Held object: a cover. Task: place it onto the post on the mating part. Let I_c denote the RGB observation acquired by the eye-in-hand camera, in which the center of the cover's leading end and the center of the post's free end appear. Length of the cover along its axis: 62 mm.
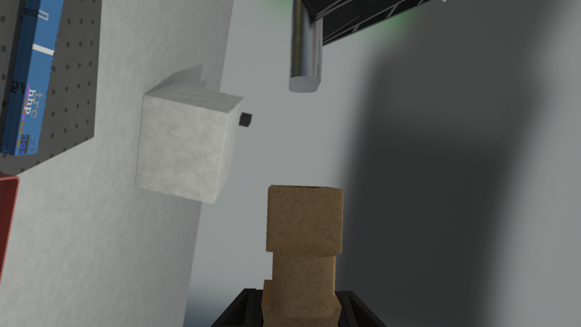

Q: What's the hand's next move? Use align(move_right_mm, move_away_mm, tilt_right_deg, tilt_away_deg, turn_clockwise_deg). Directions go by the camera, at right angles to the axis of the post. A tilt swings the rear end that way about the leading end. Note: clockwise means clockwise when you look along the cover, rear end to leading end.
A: align(-0.4, -0.1, 0, 0, 0)
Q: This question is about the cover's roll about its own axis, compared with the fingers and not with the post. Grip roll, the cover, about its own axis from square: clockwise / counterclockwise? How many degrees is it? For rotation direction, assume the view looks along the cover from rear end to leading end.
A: 0 degrees
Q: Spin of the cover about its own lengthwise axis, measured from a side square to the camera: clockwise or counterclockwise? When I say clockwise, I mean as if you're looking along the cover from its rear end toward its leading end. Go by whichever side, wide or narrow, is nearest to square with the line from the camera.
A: clockwise
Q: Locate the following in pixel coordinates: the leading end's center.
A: [302, 186]
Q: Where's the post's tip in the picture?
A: [304, 85]
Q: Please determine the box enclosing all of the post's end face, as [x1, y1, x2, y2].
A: [288, 76, 321, 92]
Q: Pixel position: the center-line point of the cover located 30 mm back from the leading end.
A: [298, 305]
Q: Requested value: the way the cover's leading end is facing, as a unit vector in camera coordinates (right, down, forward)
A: [0.03, -1.00, 0.03]
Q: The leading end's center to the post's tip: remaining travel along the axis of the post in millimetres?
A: 26.1 mm
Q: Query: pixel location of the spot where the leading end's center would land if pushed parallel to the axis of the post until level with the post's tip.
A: [305, 85]
